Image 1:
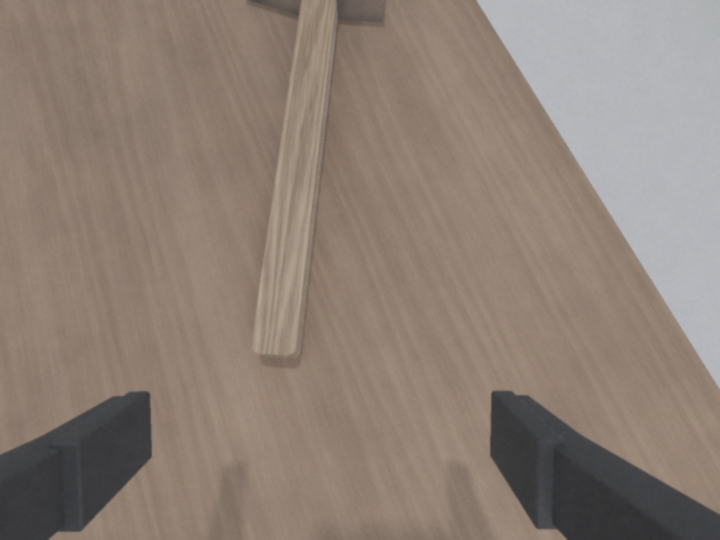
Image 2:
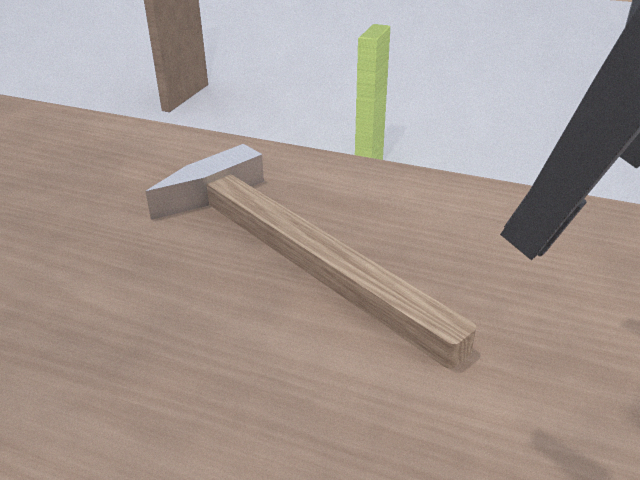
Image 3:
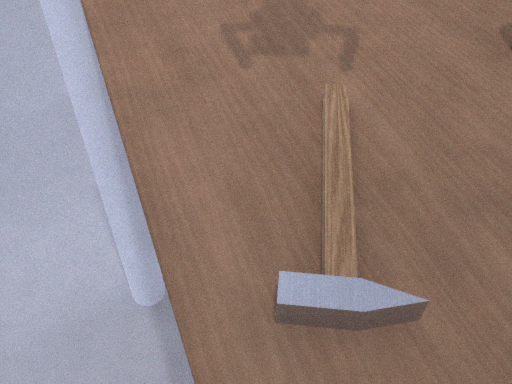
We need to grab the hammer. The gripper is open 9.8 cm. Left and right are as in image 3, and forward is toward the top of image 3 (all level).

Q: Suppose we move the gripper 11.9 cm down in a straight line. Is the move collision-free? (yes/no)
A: no
